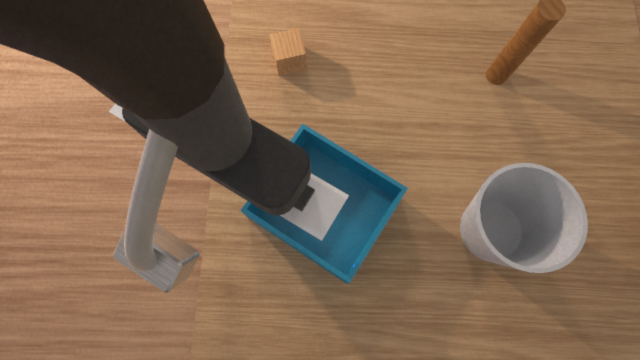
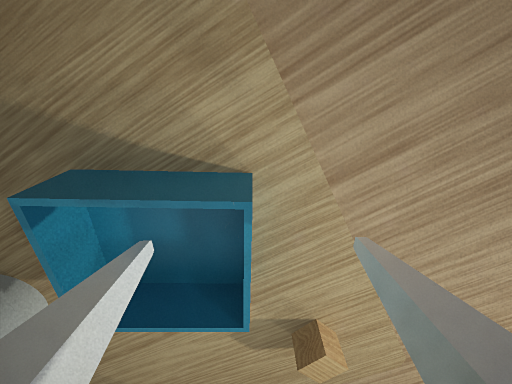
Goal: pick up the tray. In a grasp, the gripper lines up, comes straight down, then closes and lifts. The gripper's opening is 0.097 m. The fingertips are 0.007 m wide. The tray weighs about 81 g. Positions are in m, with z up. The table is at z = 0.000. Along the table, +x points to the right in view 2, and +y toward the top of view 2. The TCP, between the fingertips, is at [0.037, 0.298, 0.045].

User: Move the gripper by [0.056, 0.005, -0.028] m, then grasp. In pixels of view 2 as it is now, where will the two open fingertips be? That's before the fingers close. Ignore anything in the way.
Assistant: [265, 207] and [429, 204]

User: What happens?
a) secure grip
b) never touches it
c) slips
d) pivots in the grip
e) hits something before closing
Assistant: e
